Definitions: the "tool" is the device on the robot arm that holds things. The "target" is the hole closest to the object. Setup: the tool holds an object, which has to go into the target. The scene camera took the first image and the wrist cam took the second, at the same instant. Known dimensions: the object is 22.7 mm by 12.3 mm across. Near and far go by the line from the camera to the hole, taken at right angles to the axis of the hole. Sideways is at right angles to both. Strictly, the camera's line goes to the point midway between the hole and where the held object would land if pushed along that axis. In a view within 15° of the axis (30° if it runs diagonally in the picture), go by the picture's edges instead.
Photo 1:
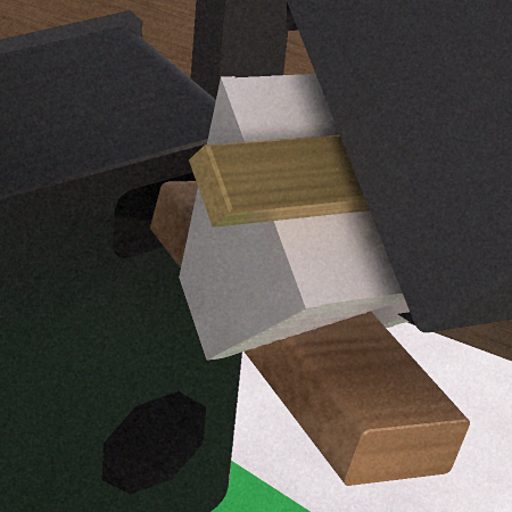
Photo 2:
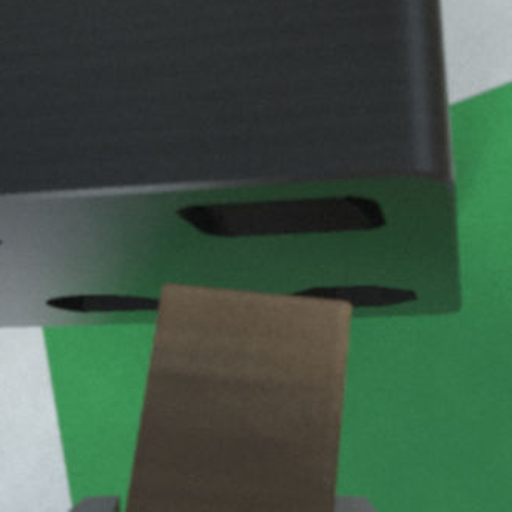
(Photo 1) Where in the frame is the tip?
(202, 204)
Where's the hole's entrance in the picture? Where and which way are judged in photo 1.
(169, 212)
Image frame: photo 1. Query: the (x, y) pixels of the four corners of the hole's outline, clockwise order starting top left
(115, 193), (227, 162), (221, 229), (112, 262)
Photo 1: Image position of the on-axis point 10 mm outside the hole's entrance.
(193, 235)
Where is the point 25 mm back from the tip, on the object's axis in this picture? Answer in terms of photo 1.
(257, 271)
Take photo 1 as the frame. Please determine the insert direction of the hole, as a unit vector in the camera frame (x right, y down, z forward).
[-0.45, -0.47, 0.76]
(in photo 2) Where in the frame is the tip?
(259, 298)
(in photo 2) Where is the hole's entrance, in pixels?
(283, 218)
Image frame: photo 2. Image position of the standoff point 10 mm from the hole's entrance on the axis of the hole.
(283, 288)
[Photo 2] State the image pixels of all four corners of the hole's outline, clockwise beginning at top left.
(166, 206), (375, 194), (389, 229), (209, 238)
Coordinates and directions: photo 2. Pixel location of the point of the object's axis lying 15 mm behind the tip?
(243, 426)
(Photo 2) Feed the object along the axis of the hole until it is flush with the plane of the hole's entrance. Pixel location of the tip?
(261, 198)
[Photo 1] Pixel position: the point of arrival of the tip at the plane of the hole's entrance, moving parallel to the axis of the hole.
(170, 174)
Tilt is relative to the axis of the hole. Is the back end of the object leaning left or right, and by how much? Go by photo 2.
Left, 6°
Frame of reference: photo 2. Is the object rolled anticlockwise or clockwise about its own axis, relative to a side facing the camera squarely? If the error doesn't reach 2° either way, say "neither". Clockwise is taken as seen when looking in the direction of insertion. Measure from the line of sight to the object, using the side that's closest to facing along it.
anticlockwise
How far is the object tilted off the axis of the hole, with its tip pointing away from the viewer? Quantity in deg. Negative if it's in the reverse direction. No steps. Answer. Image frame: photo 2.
-2
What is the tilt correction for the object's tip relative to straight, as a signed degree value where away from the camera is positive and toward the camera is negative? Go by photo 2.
+2°
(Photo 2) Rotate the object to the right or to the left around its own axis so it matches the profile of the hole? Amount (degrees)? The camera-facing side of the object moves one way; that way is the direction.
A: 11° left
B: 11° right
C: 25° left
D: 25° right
A
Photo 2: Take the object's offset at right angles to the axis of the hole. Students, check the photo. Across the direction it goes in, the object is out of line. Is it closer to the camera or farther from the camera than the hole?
Closer
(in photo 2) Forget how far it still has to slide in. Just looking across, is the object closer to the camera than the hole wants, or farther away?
closer
